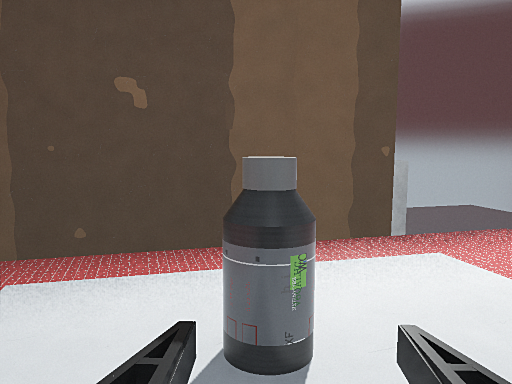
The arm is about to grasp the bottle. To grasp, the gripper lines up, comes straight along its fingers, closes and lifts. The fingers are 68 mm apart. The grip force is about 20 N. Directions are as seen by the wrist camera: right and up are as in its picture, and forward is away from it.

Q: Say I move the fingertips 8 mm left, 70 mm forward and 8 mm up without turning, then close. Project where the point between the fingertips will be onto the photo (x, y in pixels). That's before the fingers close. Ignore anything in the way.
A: (266, 274)

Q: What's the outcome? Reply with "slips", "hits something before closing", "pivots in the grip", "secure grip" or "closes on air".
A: secure grip
